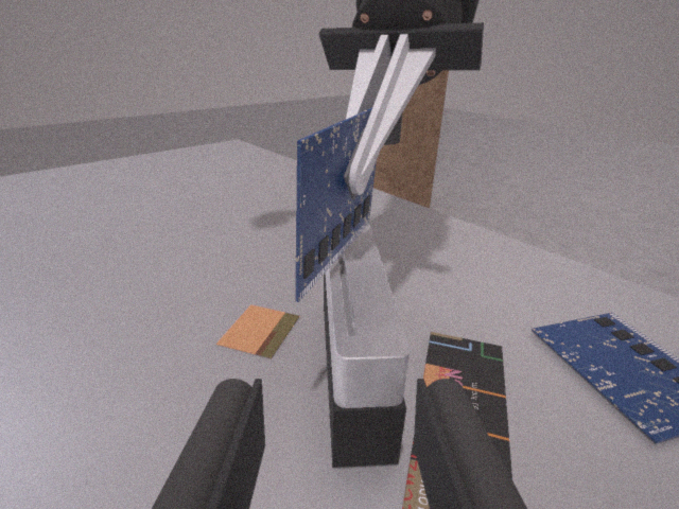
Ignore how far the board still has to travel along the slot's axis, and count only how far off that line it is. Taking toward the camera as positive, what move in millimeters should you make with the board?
9.2 mm
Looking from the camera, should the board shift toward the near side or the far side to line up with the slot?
Near side
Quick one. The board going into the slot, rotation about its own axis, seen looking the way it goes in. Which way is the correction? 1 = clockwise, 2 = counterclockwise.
2
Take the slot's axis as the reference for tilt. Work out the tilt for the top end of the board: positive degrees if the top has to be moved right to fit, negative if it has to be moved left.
-2.6°
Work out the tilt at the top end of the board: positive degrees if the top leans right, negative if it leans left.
+2.6°
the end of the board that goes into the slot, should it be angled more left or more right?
right
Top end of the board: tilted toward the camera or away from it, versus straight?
Toward
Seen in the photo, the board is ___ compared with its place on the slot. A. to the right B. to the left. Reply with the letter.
B
